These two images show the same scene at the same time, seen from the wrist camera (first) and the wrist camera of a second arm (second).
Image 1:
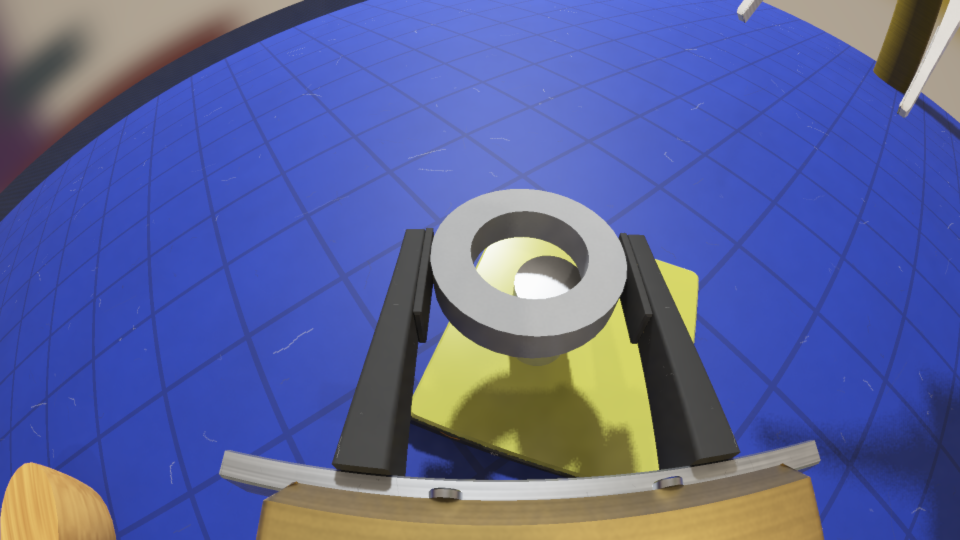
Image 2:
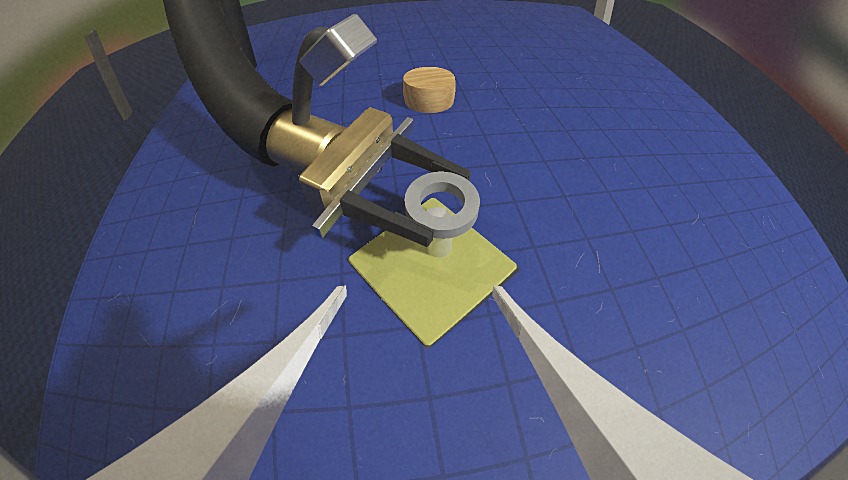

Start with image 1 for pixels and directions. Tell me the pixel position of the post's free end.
(551, 284)
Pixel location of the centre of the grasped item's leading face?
(526, 276)
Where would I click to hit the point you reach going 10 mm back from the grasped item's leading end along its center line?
(530, 251)
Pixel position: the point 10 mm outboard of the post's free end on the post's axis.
(556, 262)
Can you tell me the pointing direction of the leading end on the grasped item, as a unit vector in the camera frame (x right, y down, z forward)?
[-0.01, 0.65, 0.76]
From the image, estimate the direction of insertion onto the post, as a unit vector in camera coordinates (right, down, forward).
[-0.01, 0.59, 0.81]
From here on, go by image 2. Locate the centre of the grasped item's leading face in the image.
(441, 208)
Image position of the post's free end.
(436, 218)
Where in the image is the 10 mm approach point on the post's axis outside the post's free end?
(436, 209)
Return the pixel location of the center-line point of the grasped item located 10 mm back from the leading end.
(442, 199)
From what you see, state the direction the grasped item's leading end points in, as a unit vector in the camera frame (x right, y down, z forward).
[0.01, 0.56, 0.83]
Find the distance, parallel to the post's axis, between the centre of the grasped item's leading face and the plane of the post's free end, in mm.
3.1 mm
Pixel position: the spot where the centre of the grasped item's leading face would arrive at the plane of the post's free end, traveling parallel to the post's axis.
(442, 211)
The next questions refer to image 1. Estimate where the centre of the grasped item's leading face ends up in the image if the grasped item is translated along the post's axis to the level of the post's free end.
(525, 283)
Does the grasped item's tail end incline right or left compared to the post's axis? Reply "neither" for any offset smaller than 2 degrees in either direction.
neither
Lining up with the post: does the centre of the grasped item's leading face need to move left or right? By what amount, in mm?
right, 7.1 mm
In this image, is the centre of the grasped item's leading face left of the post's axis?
yes
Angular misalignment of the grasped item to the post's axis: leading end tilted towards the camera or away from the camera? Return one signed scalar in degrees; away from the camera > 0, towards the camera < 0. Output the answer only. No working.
-4.2
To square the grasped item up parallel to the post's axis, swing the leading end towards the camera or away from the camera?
away
